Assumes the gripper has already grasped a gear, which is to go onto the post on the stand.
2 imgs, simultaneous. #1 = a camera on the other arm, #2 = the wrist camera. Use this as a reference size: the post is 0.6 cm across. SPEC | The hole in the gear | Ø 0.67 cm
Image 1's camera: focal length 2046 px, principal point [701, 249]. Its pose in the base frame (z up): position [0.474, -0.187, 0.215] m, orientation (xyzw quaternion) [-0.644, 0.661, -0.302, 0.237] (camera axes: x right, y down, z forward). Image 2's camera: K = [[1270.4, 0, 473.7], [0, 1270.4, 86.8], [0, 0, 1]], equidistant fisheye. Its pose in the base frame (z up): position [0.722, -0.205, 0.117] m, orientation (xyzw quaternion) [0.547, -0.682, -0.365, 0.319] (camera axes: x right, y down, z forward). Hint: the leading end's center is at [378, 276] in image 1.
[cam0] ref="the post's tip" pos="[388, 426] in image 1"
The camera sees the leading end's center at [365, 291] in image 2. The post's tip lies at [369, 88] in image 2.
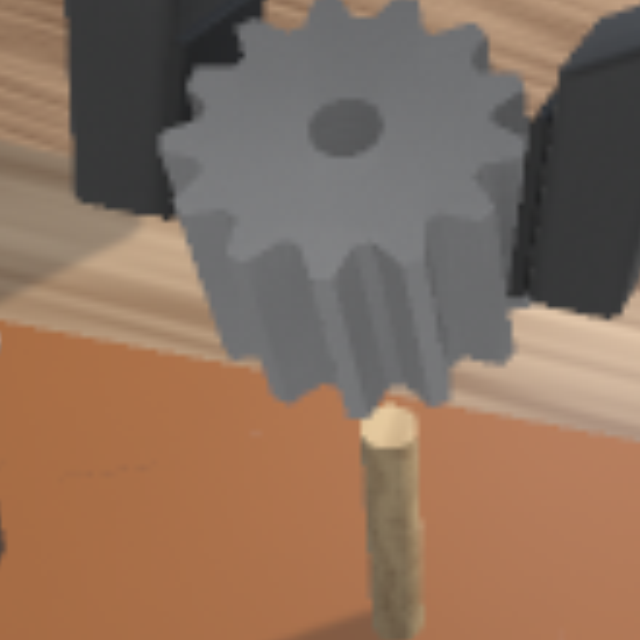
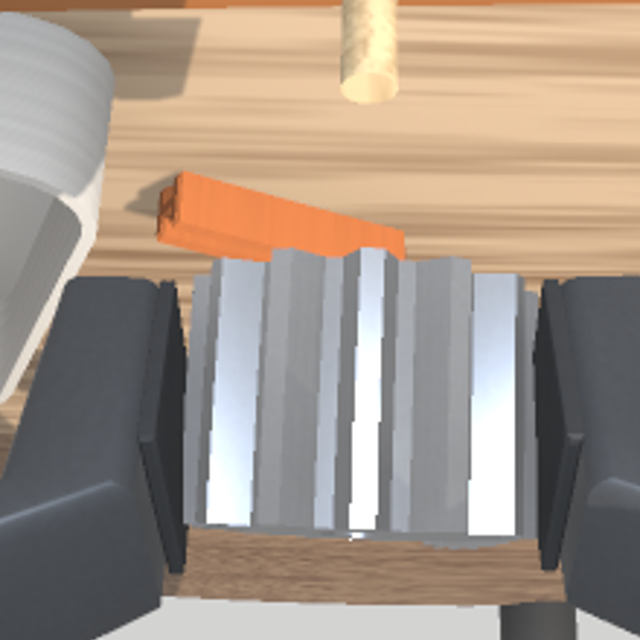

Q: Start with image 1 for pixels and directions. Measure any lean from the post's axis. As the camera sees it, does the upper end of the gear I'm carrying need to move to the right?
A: Yes
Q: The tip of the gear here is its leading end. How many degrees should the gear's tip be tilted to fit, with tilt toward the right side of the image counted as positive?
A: -5.6°
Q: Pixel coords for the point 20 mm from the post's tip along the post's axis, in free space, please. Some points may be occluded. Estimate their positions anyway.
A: [381, 296]
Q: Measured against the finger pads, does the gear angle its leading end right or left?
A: right
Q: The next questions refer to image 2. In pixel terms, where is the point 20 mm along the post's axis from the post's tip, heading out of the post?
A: [368, 265]
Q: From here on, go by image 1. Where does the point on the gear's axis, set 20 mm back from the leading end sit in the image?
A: [350, 149]
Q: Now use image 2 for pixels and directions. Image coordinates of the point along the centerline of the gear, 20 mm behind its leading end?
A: [357, 501]
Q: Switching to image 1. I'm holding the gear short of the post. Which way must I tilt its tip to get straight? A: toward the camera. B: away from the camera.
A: A
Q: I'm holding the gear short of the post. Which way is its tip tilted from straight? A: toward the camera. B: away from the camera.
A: B
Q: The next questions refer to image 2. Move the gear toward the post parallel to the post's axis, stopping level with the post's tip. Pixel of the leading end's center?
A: [366, 88]
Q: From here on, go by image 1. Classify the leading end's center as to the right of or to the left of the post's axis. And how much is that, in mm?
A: left, 0.2 mm
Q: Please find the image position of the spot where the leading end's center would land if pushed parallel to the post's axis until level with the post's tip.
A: [386, 426]
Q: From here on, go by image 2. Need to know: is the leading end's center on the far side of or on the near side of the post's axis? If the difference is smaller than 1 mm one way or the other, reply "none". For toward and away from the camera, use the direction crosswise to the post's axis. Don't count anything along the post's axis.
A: none
